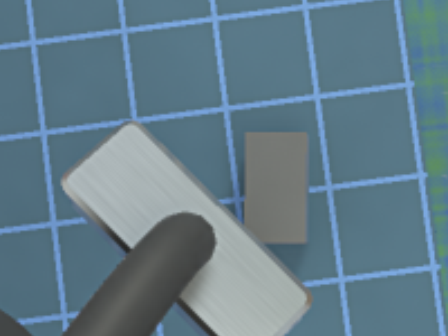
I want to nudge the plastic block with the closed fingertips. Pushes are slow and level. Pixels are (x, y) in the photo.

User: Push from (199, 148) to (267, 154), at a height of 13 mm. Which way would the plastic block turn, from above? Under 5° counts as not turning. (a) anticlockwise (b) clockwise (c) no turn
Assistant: b

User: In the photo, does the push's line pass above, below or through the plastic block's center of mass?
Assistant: Above it

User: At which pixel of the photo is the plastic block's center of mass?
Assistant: (277, 189)

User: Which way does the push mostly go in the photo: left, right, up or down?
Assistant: right
